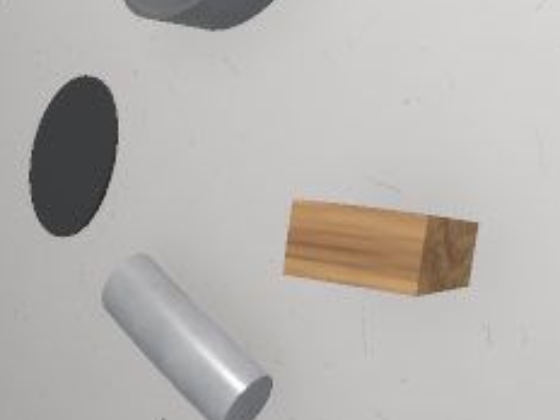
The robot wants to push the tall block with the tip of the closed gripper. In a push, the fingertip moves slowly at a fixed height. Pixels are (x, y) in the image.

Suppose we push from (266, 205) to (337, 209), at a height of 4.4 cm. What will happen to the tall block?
It slides, and turns clockwise by about 10° (seen from above).
